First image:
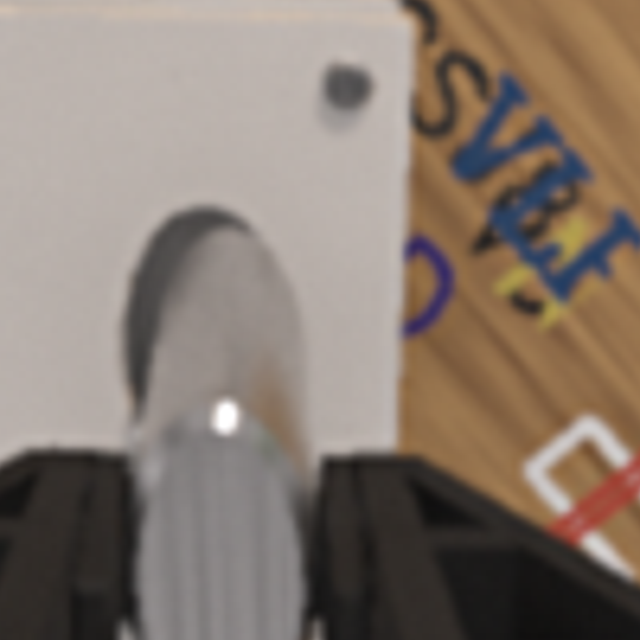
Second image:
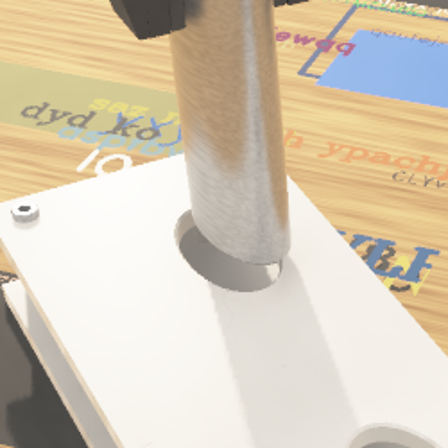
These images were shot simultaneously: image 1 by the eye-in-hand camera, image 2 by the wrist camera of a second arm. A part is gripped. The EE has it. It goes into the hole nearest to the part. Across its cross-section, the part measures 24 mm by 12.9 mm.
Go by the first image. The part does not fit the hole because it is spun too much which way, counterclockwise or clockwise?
counterclockwise
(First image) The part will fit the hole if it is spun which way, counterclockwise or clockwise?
clockwise
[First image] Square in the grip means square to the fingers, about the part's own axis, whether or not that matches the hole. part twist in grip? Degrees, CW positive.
-3°
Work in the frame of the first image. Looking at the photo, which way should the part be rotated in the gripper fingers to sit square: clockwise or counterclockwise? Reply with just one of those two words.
clockwise
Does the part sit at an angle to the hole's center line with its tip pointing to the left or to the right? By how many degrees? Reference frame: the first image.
0°
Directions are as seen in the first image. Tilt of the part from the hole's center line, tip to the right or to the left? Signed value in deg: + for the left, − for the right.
0
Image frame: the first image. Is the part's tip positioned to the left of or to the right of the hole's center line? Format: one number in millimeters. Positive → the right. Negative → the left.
+2.6
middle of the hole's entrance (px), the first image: (203, 349)
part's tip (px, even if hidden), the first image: (232, 359)
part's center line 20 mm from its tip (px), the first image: (228, 435)
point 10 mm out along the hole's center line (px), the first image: (200, 383)
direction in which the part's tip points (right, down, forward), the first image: [0.01, -0.26, 0.97]
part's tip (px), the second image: (241, 229)
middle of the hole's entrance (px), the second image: (227, 246)
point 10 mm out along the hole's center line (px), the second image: (221, 193)
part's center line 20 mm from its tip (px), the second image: (229, 117)
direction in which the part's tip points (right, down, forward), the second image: [0.00, 0.71, 0.70]
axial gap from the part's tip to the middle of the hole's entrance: 2.5 mm
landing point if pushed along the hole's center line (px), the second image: (242, 242)
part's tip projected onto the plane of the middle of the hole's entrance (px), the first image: (232, 351)
